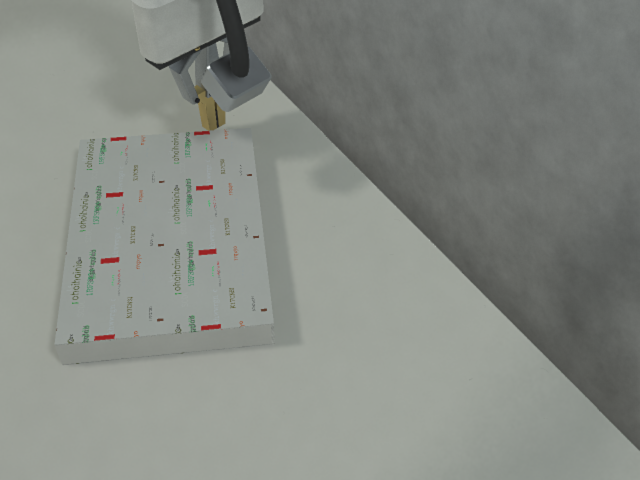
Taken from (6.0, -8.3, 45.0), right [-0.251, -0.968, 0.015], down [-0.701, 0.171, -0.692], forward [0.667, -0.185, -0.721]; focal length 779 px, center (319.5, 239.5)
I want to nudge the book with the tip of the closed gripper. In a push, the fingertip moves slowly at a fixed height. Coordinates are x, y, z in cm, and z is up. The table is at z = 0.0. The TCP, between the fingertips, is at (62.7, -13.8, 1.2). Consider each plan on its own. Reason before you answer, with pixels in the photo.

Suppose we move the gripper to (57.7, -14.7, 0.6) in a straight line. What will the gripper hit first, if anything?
Path of the gripper's tip: (213, 124) to (233, 163)
Height above the table: 1.2 cm to 0.6 cm
After 1.5 cm, a finger hits the book at (213, 130).
Answer: The book

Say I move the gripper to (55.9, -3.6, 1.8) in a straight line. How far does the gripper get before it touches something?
Path of the gripper's tip: (213, 124) to (102, 186)
Height above the table: 1.2 cm to 1.8 cm
After 2.1 cm, a finger hits the book at (190, 132).
Answer: About 2.1 cm

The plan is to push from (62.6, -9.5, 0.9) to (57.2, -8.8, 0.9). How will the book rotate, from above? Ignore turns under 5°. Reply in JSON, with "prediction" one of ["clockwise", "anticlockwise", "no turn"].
Center of mass: (168, 232)
Path: (166, 135) to (166, 175)
Looking along the push, its line passes 0.2 cm right of the center of mass.
That leaves almost no lever to turn it.
Answer: {"prediction": "no turn"}
